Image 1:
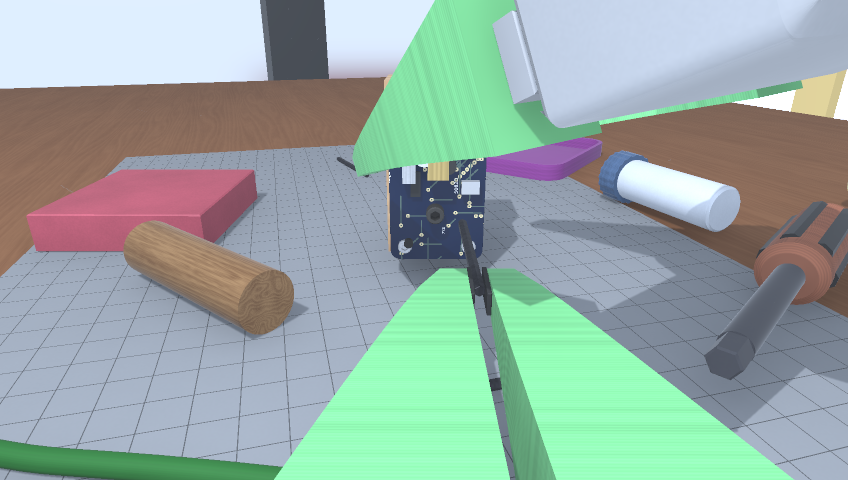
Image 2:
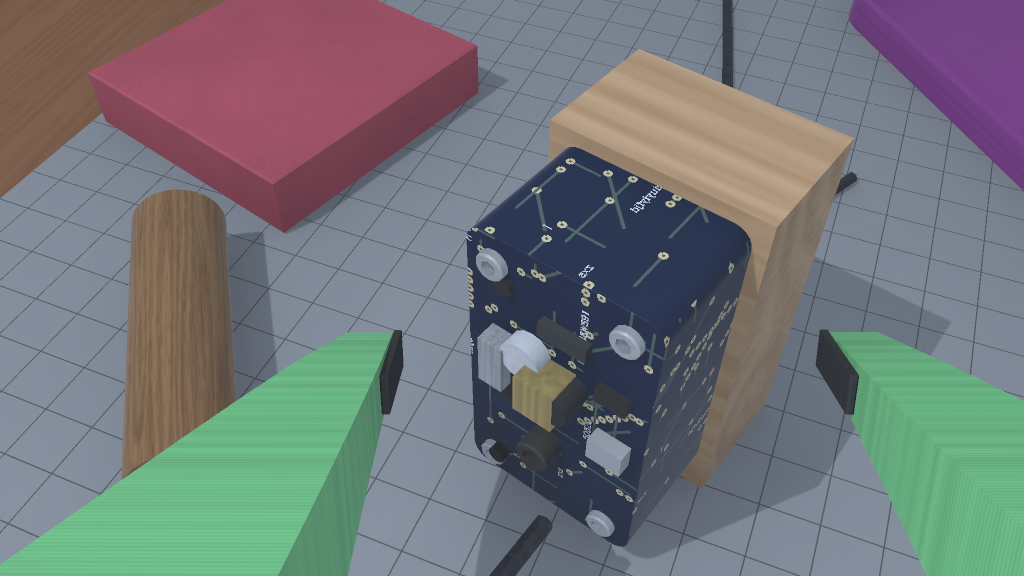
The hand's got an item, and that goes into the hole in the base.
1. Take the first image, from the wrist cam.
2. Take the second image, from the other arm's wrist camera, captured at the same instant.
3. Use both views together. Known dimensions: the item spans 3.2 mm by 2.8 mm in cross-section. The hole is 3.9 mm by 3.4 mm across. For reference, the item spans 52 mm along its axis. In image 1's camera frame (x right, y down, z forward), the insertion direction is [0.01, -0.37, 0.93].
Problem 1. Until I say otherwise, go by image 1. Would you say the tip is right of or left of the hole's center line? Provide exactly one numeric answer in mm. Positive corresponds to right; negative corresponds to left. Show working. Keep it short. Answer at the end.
Tip at [462, 223], hole at [435, 216]
Gap along the axis ≈ 8.0 mm
Pushed straight in, it lands at [460, 215]
Its miss has a component of 25.6 px right
Scale that way ≈ 2.75 px/mm
Offset = 25.6 / 2.75 = 9.3 mm
Answer: 9.3

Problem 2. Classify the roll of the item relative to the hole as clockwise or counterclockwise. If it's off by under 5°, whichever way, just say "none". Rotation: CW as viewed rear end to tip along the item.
none
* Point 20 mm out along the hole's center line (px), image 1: [436, 236]
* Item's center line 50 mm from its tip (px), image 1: [478, 288]
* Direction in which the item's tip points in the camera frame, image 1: [-0.02, -0.37, 0.93]
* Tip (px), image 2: [545, 521]
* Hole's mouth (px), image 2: [530, 458]
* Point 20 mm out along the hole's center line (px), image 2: [453, 542]
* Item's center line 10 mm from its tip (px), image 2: [508, 567]
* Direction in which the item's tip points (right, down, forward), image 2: [0.59, -0.58, 0.56]
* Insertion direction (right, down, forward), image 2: [0.62, -0.57, 0.55]
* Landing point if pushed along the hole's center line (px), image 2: [574, 487]
